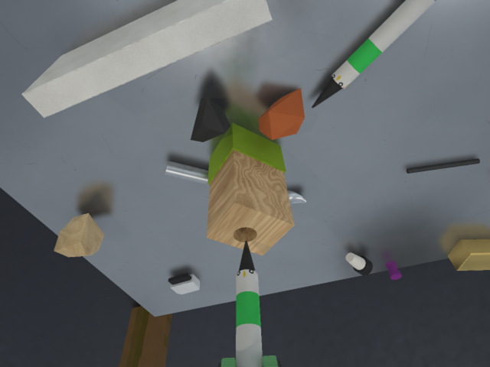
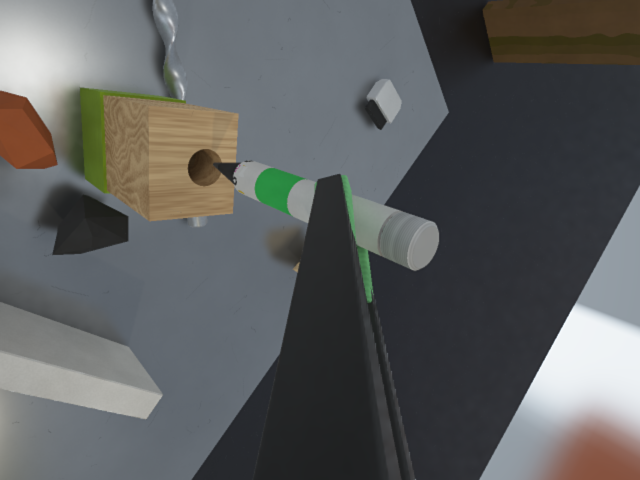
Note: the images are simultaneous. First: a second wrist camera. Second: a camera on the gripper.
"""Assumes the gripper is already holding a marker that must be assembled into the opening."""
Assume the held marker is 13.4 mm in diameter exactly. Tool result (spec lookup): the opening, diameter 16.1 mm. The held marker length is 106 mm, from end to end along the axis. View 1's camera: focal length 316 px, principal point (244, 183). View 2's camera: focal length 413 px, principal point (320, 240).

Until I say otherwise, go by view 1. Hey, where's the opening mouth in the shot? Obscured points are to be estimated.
(245, 234)
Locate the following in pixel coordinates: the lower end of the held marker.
(246, 241)
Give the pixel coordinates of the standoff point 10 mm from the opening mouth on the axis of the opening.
(245, 247)
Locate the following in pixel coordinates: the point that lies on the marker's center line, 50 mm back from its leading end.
(248, 314)
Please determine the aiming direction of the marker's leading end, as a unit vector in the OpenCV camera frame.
[-0.02, -0.68, 0.73]
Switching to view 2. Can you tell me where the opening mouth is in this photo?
(205, 167)
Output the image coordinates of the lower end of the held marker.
(214, 164)
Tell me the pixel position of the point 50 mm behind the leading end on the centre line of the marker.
(288, 193)
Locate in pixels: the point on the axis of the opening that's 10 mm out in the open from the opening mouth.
(217, 172)
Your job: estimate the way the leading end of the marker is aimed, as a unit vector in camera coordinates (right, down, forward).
[-0.68, -0.32, 0.66]
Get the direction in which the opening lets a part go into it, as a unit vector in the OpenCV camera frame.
[-0.67, -0.31, 0.68]
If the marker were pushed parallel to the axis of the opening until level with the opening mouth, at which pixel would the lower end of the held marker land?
(210, 162)
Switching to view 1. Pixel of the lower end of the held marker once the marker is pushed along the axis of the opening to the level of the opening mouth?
(246, 237)
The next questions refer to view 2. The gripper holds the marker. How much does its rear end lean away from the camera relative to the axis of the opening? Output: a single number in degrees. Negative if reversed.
1.3
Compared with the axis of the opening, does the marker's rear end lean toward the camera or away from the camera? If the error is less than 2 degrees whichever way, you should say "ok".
ok
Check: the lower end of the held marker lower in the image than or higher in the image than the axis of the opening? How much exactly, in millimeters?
Higher, 3 mm
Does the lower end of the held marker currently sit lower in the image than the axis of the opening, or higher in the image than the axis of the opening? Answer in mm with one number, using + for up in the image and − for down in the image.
3
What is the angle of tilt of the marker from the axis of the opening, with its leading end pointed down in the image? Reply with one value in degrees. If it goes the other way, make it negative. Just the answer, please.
-0.4
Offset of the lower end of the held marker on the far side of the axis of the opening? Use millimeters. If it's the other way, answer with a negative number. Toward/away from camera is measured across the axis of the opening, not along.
2
